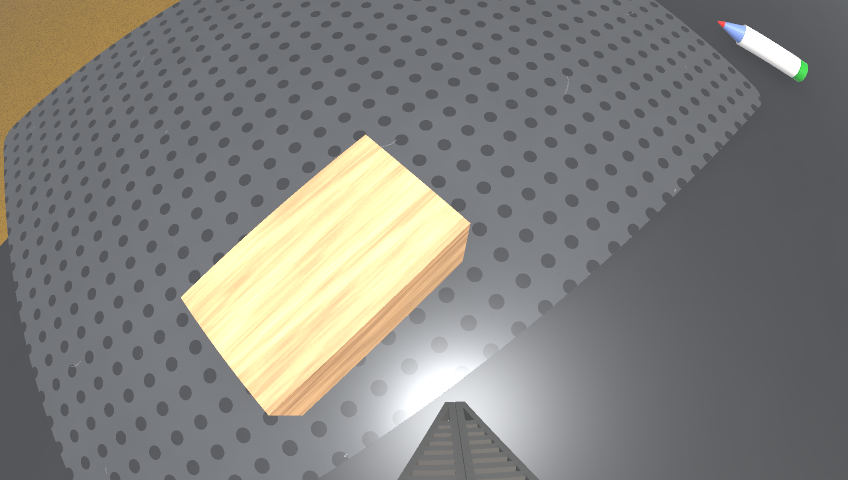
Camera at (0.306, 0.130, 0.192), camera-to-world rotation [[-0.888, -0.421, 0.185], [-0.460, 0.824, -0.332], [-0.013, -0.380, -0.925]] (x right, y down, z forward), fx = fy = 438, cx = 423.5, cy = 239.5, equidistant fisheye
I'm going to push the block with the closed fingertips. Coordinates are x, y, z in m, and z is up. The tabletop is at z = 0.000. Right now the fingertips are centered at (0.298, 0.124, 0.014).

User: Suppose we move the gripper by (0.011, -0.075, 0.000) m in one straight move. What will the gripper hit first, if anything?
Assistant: Nothing

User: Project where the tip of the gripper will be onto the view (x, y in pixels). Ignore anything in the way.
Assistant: (507, 238)

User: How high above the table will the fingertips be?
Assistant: 0.014 m
